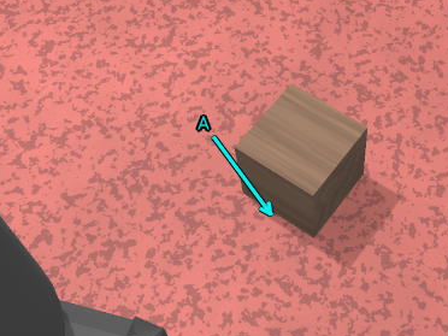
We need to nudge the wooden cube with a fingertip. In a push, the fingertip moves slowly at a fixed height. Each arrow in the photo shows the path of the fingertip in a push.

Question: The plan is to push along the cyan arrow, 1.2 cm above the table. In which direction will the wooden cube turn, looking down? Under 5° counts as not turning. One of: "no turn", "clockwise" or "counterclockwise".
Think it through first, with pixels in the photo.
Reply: The push goes from (214, 137) to (270, 213).
In the photo, it goes mostly down.
The center of mass is at (302, 161). Projected to the push's height, it's at (303, 171).
The push's line passes left of the center of mass.
Pushing down, left of the center of mass, turns it counterclockwise.
Answer: counterclockwise
